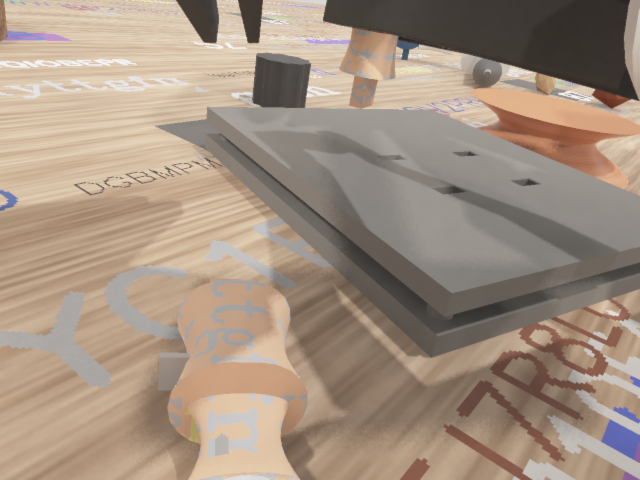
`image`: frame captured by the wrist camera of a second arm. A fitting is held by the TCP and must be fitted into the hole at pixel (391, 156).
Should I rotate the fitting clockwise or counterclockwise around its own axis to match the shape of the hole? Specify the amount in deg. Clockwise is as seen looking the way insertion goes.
Clockwise, 30°
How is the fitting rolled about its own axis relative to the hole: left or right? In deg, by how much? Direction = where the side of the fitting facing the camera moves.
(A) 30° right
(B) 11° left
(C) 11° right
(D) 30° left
A
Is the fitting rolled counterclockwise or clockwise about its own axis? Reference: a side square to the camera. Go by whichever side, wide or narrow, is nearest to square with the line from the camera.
Clockwise
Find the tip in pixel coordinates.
(360, 105)
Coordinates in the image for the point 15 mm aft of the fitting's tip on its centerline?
(372, 49)
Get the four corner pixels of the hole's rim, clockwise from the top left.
(375, 154), (397, 153), (407, 158), (384, 160)
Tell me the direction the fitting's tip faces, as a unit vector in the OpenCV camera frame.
[-0.16, 0.88, 0.45]
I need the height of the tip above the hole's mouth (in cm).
1.23 cm
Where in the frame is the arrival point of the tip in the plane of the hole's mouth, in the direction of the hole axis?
(352, 148)
